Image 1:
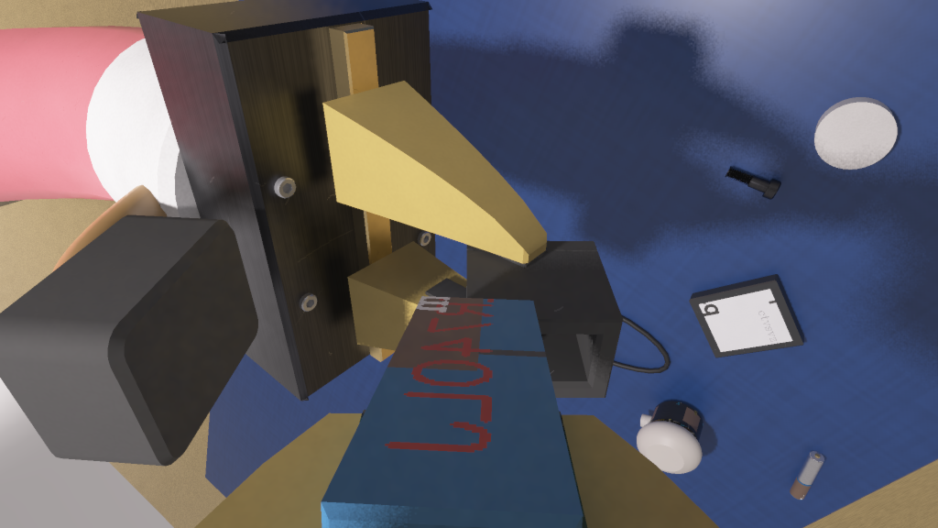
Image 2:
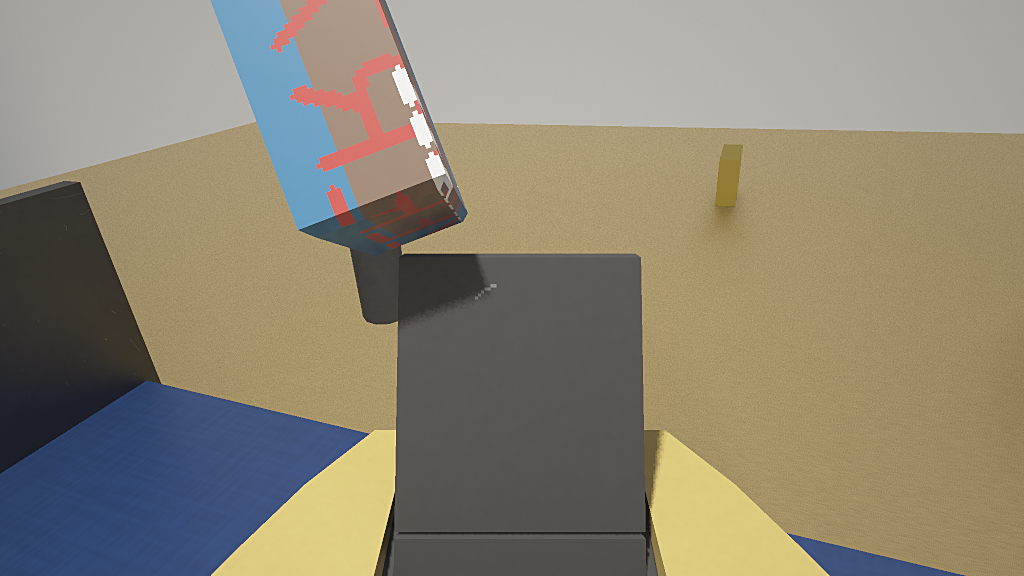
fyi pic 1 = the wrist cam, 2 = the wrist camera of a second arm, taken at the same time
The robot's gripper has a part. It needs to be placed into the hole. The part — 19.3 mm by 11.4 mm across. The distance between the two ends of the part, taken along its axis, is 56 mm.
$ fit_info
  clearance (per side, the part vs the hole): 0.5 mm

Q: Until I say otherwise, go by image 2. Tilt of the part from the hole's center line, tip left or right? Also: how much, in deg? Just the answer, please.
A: Right, 21.4°

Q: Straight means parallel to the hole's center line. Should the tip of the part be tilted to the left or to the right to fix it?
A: The tip should be tilted to the left.

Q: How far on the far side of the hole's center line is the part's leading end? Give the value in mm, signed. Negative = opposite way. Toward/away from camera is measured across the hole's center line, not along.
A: -11

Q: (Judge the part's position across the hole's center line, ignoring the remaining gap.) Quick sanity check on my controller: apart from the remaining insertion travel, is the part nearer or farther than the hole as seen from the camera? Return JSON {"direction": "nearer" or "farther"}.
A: {"direction": "nearer"}

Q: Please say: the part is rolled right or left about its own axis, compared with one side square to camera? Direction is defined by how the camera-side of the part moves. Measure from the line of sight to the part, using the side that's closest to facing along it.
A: Left

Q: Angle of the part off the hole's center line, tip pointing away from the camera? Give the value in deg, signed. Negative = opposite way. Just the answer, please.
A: 1.4

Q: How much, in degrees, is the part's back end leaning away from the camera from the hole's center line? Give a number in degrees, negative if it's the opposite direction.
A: -1.4
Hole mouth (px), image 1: [540, 361]
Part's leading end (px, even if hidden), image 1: [476, 328]
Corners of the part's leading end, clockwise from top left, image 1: [427, 299], [528, 303], [525, 356], [426, 352]
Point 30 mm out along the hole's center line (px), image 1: [563, 509]
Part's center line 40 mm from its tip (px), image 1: [462, 459]
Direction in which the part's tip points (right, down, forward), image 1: [0.04, -0.22, 0.97]
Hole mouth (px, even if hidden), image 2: [520, 270]
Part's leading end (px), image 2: [402, 228]
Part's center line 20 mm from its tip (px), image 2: [322, 21]
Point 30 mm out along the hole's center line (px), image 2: [520, 9]
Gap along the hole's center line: 2 mm
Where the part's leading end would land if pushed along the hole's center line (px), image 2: [401, 255]
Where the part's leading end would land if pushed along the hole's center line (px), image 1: [476, 319]
